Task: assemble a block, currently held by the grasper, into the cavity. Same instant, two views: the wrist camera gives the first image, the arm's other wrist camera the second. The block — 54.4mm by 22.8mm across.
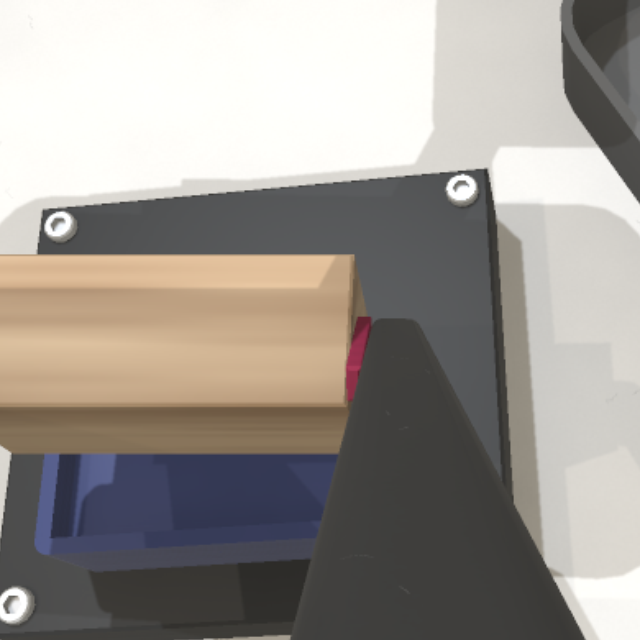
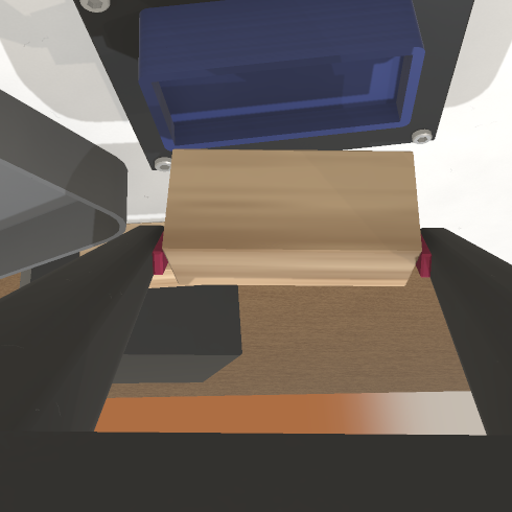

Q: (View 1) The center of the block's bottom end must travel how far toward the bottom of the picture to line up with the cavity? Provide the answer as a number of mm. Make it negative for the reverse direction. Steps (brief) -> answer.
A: Leading end at (195, 385), cavity at (226, 444)
Gap along the axis ≈ 16.4 mm
Pushed straight in, it lands at (228, 414)
Its miss has a component of 30.2 px toward the top of the picture
Scale that way ≈ 5.61 px/mm
Offset = 30.2 / 5.61 = 5.4 mm
=> 5.4

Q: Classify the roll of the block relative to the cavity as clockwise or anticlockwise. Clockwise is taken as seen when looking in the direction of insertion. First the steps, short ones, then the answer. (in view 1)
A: Across its leading end, its midline runs from (28, 385) to (362, 385)
Matched to the cavity, that would run from (27, 391) to (363, 378)
So it's rolled about 2° clockwise
=> clockwise

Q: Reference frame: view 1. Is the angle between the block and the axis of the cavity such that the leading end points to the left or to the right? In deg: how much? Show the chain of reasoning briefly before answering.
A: Leading end at (195, 385)
20 mm back along its center line: (163, 339)
If it were straight, that would be at (147, 341)
The difference has a component of 14.9 px to the right
At about 6.76 px/mm, that's 14.9 / 6.76 = 2.2 mm
Its tail end leans asin(2.2 / 20) = 6° that way, so its leading end points to the left
=> left, 6°

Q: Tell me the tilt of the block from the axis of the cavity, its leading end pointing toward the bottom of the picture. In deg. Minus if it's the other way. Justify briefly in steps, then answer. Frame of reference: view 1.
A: Leading end at (195, 385)
20 mm back along its center line: (163, 339)
If it were straight, that would be at (147, 341)
The difference has a component of 1.8 px toward the top of the picture
At about 6.62 px/mm, that's 1.8 / 6.62 = 0.3 mm
Its tail end leans asin(0.3 / 20) = 1° that way, so its leading end points toward the bottom of the picture
=> 1
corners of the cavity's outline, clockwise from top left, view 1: (67, 378), (396, 353), (399, 515), (50, 538)
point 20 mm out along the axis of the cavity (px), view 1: (185, 411)
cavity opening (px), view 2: (285, 103)
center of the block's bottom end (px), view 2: (292, 172)
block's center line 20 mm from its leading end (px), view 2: (292, 250)
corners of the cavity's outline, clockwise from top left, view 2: (151, 82), (413, 54), (400, 121), (174, 145)
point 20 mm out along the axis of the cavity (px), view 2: (293, 174)
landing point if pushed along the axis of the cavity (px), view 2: (286, 115)

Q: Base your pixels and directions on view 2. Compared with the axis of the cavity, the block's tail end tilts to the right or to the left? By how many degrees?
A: left, 6°

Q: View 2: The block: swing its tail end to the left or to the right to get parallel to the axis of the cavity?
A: right

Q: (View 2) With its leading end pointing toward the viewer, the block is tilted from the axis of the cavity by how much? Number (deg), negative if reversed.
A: 0
